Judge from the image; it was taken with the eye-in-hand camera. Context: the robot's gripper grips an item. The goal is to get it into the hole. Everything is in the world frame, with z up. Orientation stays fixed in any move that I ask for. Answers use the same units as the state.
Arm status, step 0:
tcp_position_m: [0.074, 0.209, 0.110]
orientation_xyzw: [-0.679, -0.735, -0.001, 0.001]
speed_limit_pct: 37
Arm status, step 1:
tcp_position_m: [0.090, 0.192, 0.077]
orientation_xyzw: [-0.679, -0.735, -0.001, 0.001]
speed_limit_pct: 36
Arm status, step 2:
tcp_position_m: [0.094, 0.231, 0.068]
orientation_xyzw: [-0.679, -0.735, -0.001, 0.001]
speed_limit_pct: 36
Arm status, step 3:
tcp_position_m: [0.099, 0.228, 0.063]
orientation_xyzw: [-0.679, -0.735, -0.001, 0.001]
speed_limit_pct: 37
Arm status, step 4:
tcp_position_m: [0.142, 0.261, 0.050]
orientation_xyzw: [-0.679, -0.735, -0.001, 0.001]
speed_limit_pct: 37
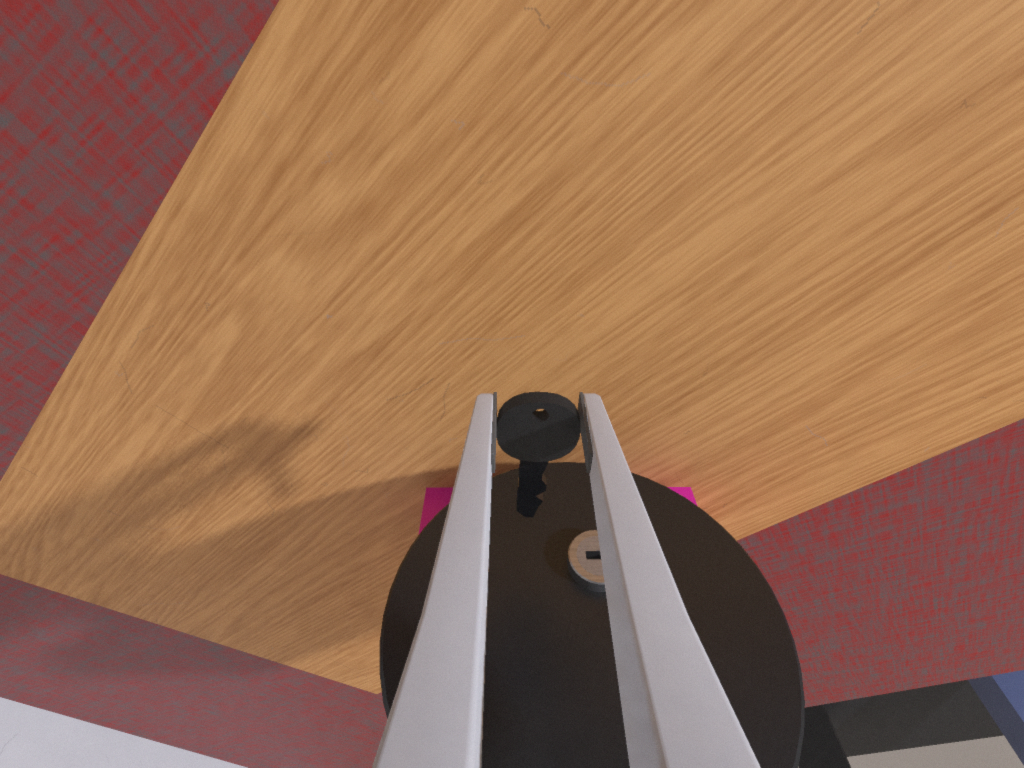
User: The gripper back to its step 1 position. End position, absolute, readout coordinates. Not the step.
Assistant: [0.090, 0.192, 0.077]
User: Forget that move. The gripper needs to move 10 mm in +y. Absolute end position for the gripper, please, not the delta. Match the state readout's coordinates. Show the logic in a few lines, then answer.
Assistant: Now at [0.142, 0.261, 0.050]
Move by [0.000, 0.010, 0.000]
x: 0.142 + 0.000 = 0.142
y: 0.261 + 0.010 = 0.271
z: 0.050 + 0.000 = 0.050
Answer: [0.142, 0.271, 0.050]
